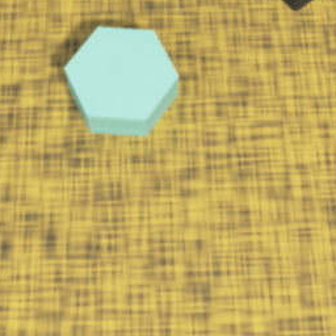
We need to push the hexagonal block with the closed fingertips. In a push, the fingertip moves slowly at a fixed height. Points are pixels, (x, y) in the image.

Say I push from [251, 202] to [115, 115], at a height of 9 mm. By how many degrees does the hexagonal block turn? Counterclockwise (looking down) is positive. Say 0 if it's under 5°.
-26
